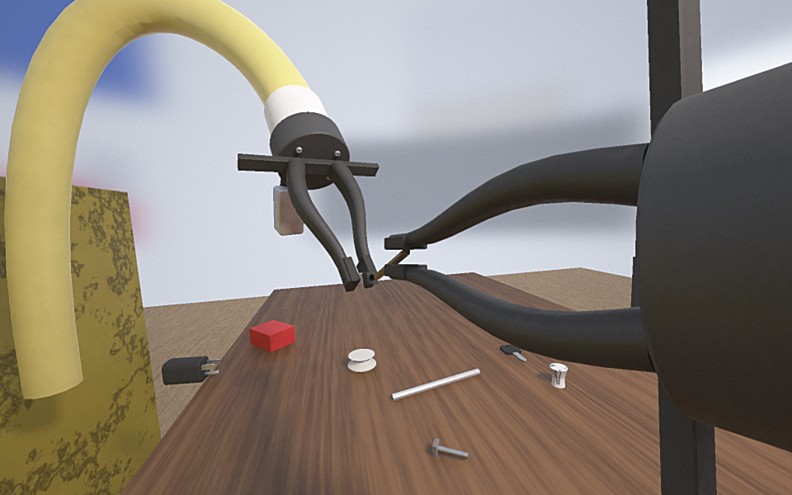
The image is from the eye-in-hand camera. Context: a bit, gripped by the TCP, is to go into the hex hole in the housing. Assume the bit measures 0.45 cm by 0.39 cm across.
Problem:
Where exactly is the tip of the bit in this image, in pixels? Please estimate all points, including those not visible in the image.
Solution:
x=376, y=277
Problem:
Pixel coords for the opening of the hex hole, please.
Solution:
x=372, y=277
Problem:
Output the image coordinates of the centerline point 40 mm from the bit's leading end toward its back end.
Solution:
x=406, y=251
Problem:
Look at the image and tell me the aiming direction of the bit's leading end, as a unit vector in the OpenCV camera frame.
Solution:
[-0.45, 0.42, 0.79]
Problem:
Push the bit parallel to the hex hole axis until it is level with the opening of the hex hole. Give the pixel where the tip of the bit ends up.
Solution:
x=370, y=278
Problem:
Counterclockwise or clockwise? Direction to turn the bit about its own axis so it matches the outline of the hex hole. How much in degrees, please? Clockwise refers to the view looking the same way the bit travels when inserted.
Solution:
Unclear from this view: somewhere between 15° counterclockwise and 54° counterclockwise. A closer look or another angle would help.
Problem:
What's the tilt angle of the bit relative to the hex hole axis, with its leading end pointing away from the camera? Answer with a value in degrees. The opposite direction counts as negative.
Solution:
2
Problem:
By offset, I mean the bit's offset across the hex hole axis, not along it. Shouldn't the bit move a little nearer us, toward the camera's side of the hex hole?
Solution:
No
